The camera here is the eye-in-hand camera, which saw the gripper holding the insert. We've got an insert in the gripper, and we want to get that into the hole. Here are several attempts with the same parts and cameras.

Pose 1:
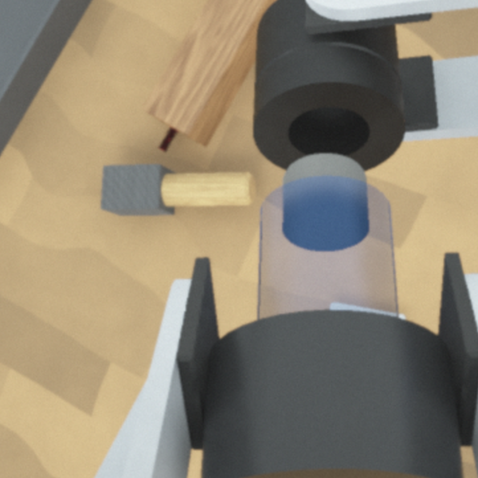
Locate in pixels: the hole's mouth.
(328, 133)

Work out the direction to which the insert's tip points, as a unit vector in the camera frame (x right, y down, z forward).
[0.00, -0.83, 0.56]

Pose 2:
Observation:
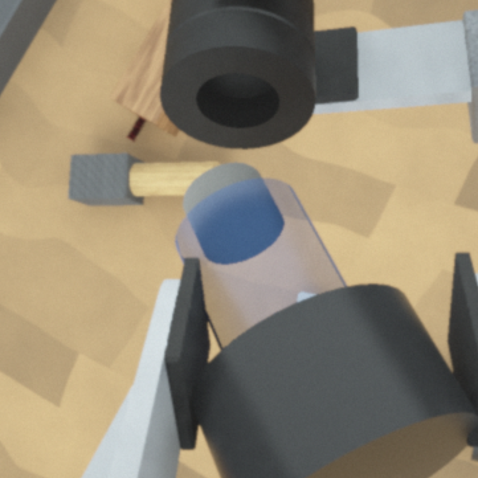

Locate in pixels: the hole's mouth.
(238, 101)

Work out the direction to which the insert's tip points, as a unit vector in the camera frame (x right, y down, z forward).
[-0.41, -0.74, 0.54]

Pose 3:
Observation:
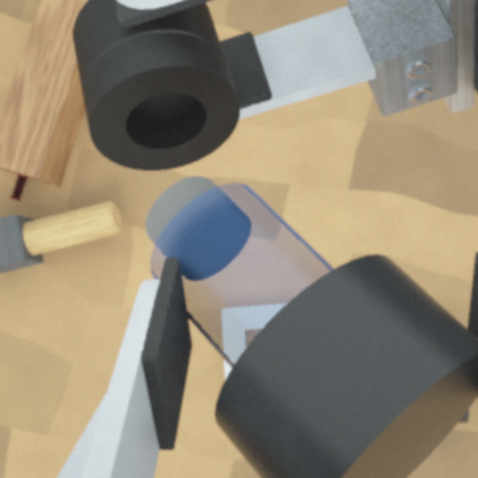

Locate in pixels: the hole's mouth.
(166, 122)

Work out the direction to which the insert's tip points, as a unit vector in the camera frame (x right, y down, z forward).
[-0.64, -0.60, 0.47]

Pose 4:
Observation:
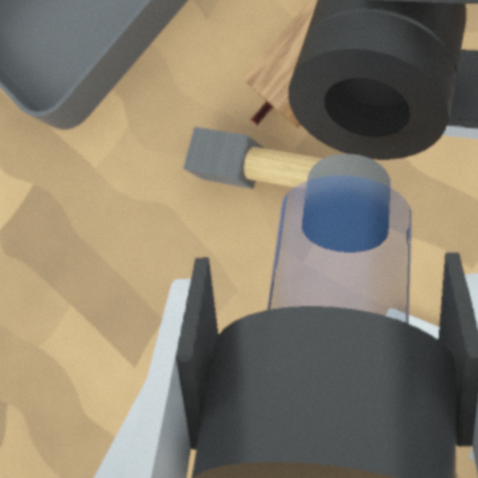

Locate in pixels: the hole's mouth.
(366, 108)

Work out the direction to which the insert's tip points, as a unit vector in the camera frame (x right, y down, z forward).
[0.11, -0.82, 0.57]

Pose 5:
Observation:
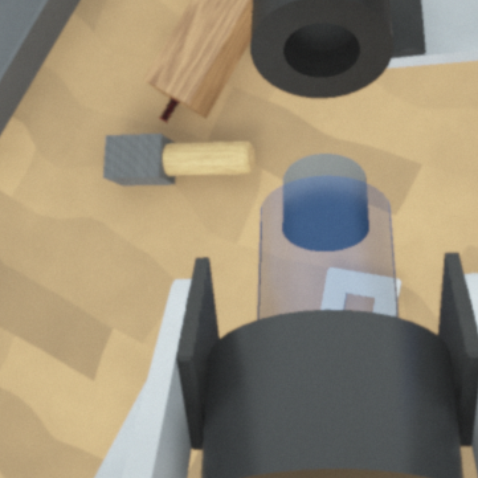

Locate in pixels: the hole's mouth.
(321, 51)

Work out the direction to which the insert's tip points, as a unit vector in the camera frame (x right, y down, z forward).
[0.00, -0.83, 0.56]

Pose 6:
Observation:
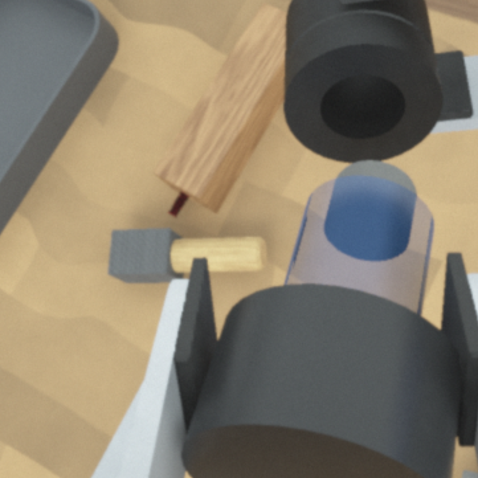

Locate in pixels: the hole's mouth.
(362, 108)

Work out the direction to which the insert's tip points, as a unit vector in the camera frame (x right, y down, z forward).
[0.22, -0.74, 0.64]

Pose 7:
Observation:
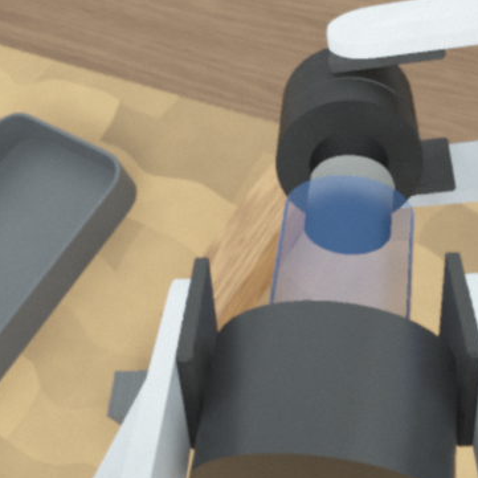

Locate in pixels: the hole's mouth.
(348, 166)

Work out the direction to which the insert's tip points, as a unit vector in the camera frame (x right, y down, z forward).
[0.12, -0.80, 0.59]

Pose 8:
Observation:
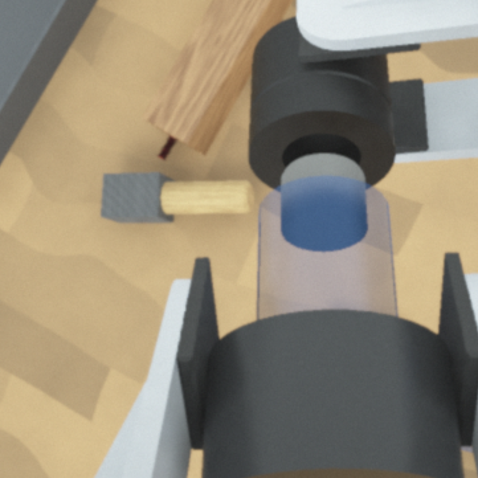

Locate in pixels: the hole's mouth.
(321, 158)

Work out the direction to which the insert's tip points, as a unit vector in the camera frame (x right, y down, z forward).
[-0.01, -0.82, 0.57]
